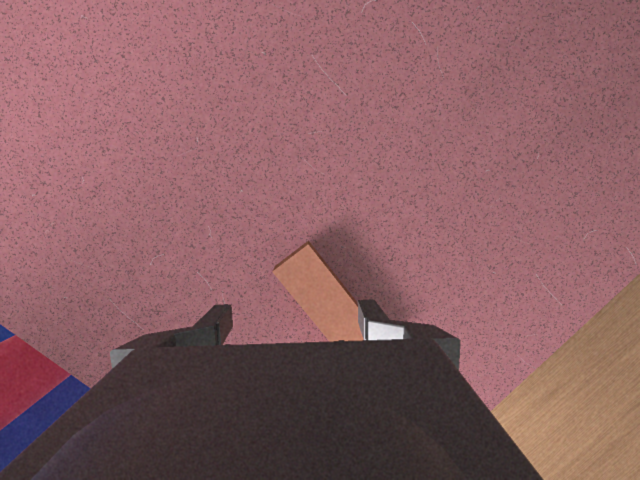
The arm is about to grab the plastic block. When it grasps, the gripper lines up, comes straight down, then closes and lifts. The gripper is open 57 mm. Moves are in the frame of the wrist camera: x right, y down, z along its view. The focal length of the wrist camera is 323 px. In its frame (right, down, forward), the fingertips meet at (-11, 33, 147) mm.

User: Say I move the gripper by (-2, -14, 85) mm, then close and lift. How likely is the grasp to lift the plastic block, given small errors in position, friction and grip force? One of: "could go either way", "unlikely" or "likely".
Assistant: likely

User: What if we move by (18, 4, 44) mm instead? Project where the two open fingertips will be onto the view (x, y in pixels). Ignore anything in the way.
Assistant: (282, 304) and (379, 301)

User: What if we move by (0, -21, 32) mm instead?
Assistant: (248, 263) and (350, 260)

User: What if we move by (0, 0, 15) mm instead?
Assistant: (240, 308) and (354, 304)

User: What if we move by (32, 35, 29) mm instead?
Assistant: (306, 366) and (410, 363)
